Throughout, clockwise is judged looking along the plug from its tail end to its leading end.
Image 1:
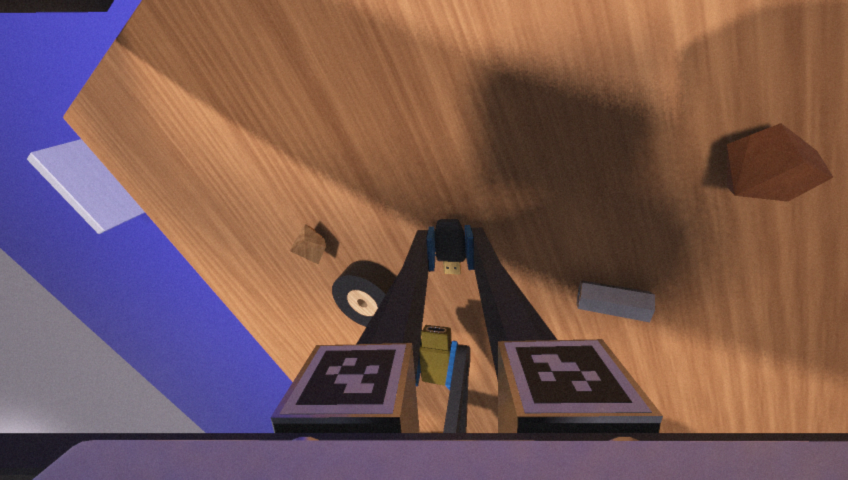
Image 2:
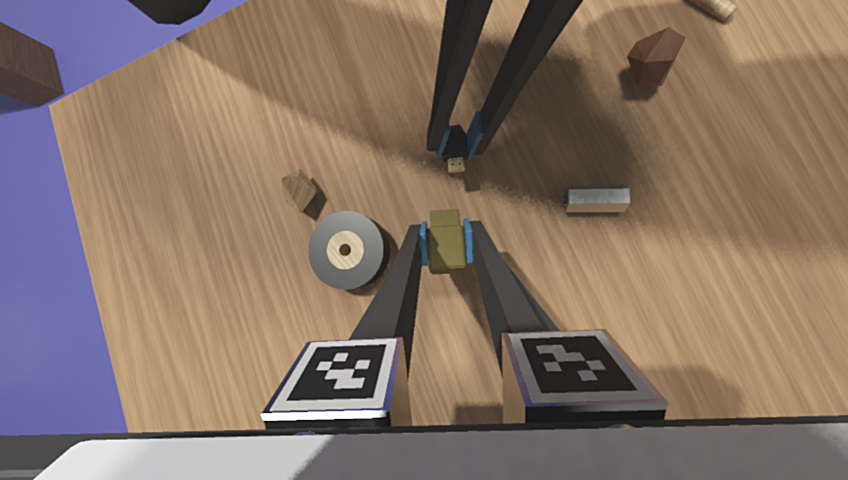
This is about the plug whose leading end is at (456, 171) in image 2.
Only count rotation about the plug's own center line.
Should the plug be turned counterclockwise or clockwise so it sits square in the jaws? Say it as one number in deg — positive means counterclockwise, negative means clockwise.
+17
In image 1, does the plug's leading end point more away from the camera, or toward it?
Away
